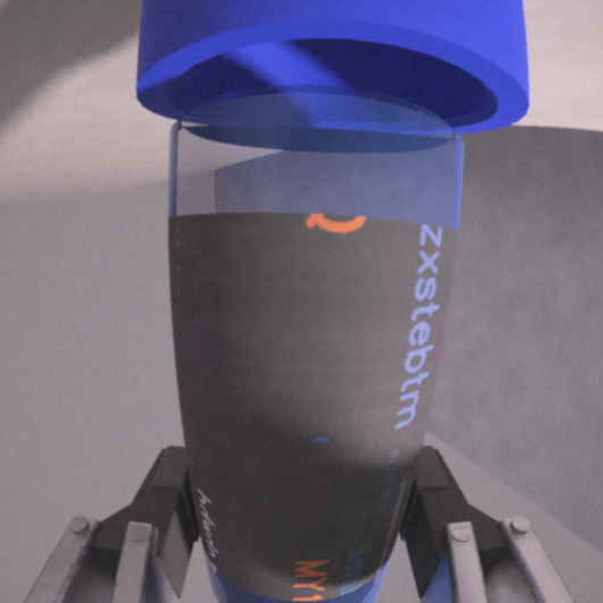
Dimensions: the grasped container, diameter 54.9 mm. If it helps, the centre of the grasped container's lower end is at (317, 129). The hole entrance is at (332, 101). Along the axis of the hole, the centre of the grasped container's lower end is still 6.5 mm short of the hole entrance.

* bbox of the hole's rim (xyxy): [178, 44, 486, 129]
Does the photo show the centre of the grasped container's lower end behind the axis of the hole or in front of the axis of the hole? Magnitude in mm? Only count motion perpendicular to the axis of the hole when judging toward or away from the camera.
in front, 2 mm
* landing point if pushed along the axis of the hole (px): (317, 98)
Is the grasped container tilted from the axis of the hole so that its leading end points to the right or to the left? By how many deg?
right, 1.2 degrees
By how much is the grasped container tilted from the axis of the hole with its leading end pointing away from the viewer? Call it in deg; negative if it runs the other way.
3.1
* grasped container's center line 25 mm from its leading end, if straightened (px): (314, 252)
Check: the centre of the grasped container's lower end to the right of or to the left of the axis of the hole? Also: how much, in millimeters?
left, 3 mm
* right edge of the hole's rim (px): (475, 118)
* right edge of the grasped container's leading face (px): (445, 143)
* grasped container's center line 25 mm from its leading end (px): (311, 252)
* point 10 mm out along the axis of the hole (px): (331, 147)
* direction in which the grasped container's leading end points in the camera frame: [0.04, -0.91, -0.40]
